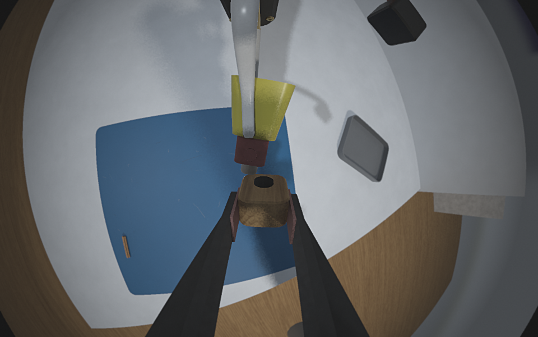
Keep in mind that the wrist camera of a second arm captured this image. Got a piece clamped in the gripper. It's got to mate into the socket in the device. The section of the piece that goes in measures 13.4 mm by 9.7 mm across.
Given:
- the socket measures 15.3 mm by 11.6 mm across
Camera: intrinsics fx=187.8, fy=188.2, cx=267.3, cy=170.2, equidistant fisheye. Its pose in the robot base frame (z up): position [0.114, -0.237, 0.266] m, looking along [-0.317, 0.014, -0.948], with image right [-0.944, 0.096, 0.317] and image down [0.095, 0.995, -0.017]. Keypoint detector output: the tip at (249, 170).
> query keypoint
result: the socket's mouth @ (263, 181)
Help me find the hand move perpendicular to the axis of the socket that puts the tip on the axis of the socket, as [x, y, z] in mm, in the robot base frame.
[-7.1, 3.0, 6.8]
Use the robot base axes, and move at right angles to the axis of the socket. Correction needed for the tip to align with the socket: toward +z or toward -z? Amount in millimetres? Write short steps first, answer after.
Move to the right ≈ 8.9 mm, along [-0.96, 0.11, 0.26]
Move away from the viewer ≈ -5.1 mm, along [-0.28, -0.39, -0.88]
z: 8.9 × 0.26 + -5.1 × -0.88 = 6.8 mm
Answer: 6.8 mm +z
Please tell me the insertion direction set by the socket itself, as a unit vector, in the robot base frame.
[0.00, 0.91, -0.40]
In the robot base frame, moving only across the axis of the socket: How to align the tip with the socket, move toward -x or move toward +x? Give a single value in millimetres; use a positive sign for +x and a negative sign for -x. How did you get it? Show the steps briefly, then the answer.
Move to the right ≈ 8.9 mm, along [-0.96, 0.11, 0.26]
Move away from the viewer ≈ -5.1 mm, along [-0.28, -0.39, -0.88]
x: 8.9 × -0.96 + -5.1 × -0.28 = -7.1 mm
Answer: -7.1
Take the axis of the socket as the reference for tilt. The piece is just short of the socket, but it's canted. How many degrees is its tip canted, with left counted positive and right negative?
+8°
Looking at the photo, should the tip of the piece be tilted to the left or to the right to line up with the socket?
To the right.
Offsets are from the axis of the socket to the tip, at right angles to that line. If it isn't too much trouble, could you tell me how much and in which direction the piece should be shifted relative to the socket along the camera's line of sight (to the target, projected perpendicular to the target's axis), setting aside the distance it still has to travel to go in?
5.1 mm toward the camera
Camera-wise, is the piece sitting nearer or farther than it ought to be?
farther
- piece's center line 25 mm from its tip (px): (255, 129)
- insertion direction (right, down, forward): [-0.04, 0.92, 0.40]
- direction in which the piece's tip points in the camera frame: [-0.18, 0.90, 0.39]
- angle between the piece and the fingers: 10°
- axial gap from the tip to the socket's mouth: 5.0 mm
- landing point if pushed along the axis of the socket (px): (249, 177)
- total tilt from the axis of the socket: 8°
